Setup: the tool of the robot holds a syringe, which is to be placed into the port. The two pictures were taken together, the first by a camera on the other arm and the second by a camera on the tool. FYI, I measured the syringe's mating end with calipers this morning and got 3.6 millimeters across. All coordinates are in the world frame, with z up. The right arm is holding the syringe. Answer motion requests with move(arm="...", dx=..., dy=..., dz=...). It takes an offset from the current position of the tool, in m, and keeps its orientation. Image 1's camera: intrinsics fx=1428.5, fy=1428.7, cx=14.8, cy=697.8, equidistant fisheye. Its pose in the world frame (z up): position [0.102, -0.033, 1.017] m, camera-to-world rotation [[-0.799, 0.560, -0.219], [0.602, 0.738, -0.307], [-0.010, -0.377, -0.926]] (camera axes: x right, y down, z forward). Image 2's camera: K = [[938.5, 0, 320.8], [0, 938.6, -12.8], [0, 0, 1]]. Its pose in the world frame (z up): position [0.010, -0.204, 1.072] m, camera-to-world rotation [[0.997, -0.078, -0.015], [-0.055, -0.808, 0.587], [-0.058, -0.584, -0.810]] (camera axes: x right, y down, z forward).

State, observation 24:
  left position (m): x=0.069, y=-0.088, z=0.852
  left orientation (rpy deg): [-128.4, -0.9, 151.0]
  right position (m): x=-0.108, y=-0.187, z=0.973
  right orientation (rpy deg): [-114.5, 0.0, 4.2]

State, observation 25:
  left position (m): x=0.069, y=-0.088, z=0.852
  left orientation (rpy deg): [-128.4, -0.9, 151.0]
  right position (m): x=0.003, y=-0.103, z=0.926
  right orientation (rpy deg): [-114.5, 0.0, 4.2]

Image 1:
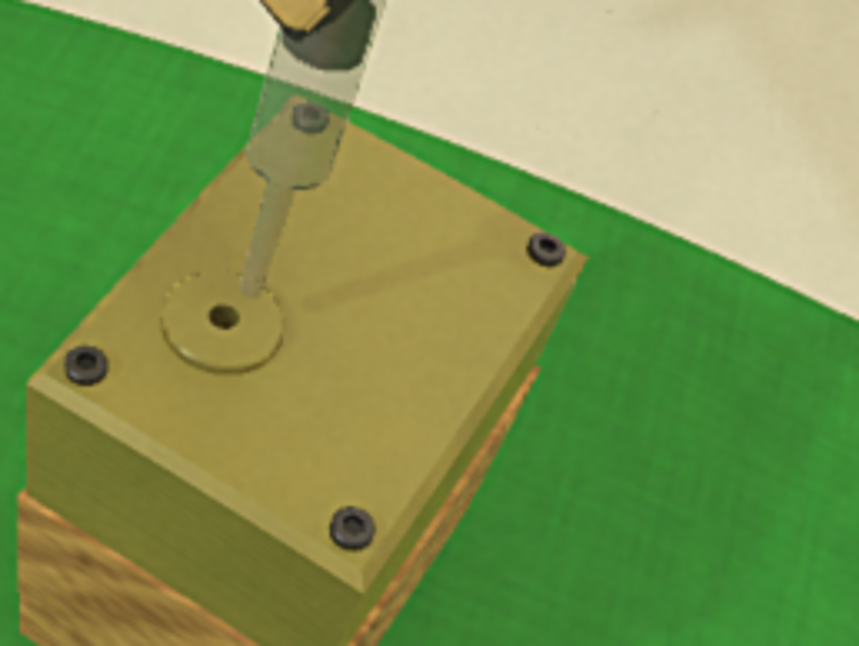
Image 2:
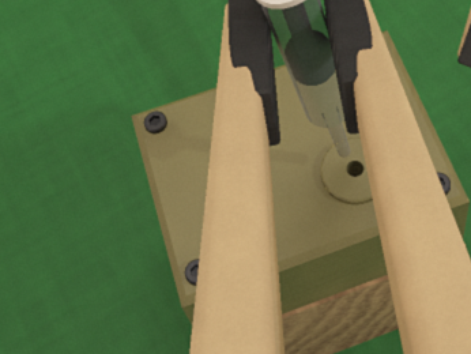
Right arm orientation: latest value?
[-114.5, 0.0, 4.2]
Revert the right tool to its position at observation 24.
move(arm="right", dx=-0.111, dy=-0.084, dz=0.047)
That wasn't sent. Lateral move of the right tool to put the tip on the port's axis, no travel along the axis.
move(arm="right", dx=0.002, dy=-0.002, dz=0.000)
